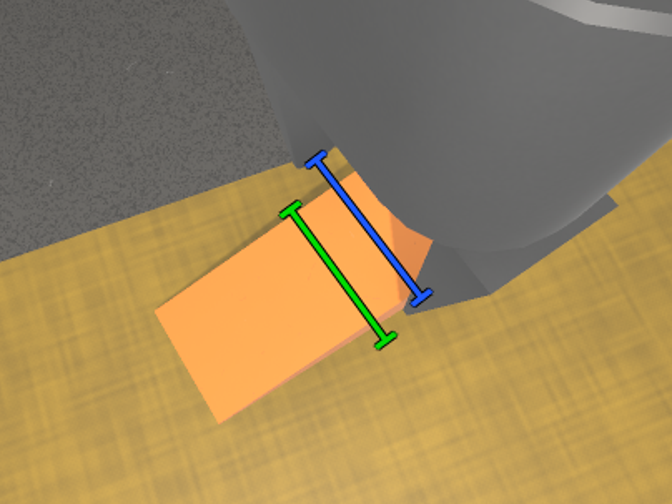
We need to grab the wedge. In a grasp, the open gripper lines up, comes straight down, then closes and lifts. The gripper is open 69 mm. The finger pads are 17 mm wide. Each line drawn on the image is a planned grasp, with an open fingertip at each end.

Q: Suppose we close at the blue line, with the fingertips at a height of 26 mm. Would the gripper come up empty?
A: Yes
